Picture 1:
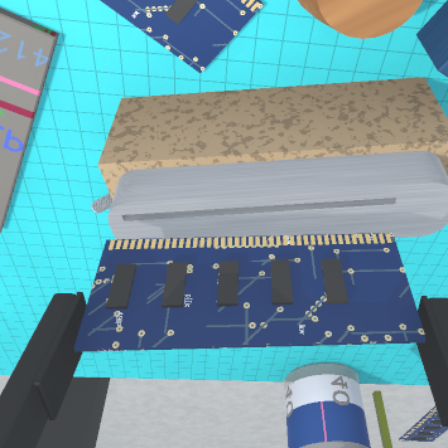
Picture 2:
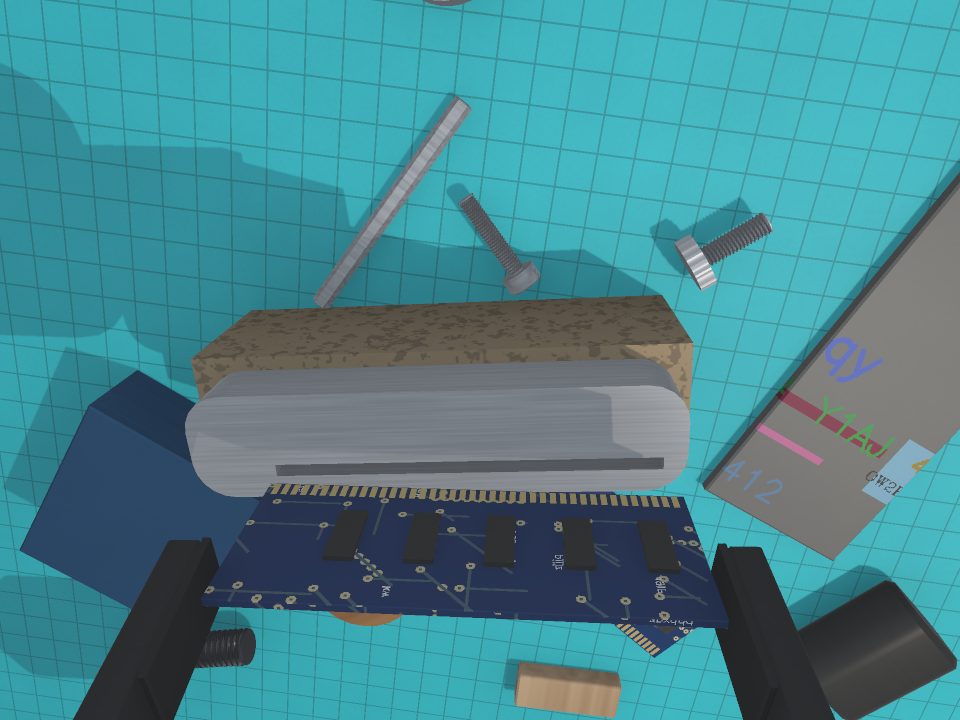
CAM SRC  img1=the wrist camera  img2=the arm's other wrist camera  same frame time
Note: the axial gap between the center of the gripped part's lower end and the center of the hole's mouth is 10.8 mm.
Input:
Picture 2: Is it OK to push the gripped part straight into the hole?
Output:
No. Roll the gripped part 3° anticlockwise, as seen from its tail end. Move the gripped part 2.5 mm to the left and 0.7 mm further from the camera. Then guide it straight in.
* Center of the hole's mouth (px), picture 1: [258, 209]
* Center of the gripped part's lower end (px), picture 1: [250, 237]
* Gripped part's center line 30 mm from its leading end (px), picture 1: [250, 330]
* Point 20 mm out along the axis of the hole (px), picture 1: [259, 261]
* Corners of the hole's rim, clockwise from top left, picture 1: [124, 214], [393, 197], [392, 204], [126, 221]
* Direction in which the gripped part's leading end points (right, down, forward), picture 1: [-0.02, -0.66, 0.75]
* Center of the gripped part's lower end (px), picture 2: [473, 492]
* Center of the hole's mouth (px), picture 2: [465, 467]
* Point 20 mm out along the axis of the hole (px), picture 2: [457, 519]
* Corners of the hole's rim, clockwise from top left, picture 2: [278, 464], [660, 457], [659, 469], [280, 475]
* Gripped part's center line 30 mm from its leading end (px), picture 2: [461, 595]
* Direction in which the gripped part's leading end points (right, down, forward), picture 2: [0.06, -0.39, 0.92]
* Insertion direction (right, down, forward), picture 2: [0.06, -0.36, 0.93]
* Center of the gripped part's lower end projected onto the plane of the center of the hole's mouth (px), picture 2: [477, 465]
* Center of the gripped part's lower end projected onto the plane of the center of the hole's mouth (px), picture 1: [250, 210]
